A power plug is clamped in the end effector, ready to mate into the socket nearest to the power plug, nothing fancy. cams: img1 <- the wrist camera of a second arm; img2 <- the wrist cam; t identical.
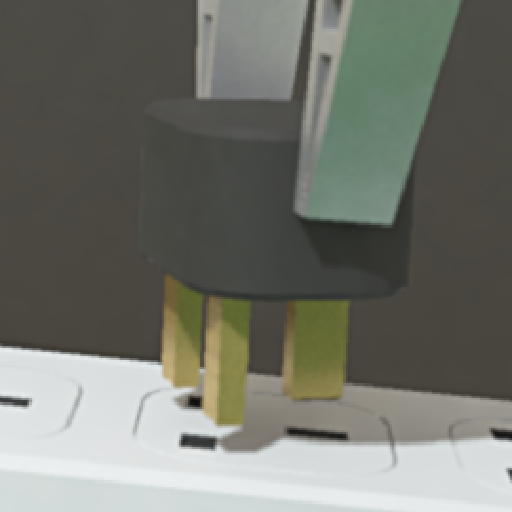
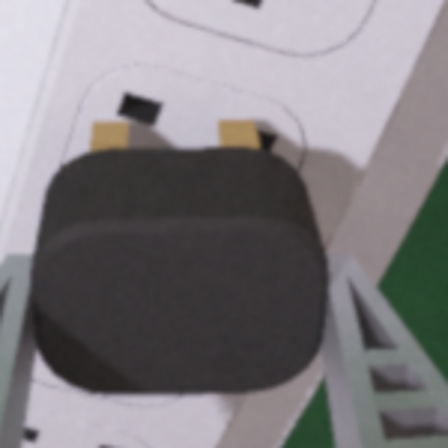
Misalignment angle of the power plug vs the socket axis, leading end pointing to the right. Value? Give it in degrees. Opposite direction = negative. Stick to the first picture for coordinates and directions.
+3.6
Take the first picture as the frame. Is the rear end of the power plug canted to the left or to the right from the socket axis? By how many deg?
3.6° left
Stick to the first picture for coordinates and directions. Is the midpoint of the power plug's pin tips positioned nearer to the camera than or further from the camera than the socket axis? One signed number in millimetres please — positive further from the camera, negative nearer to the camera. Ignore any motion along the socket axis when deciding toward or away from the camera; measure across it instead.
-1.8
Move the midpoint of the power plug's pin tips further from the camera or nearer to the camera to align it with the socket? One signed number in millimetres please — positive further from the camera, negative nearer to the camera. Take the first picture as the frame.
+1.8
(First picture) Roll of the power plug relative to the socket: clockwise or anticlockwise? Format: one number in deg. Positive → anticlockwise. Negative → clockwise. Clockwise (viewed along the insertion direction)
+18.5
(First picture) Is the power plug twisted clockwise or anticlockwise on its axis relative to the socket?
anticlockwise
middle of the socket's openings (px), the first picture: (265, 428)
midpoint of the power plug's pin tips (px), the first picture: (263, 399)
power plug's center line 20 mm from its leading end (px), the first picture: (270, 264)
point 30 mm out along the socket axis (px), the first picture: (288, 227)
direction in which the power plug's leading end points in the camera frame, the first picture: [-0.05, 0.99, 0.15]
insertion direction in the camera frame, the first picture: [-0.11, 0.98, 0.15]
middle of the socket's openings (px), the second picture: (181, 167)
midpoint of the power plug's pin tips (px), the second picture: (173, 175)
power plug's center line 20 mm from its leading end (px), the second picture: (176, 236)
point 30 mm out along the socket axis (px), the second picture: (183, 268)
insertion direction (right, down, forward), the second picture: [-0.01, -0.38, 0.92]
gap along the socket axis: 4.7 mm
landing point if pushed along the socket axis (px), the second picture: (173, 161)
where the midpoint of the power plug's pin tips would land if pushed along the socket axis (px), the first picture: (260, 431)
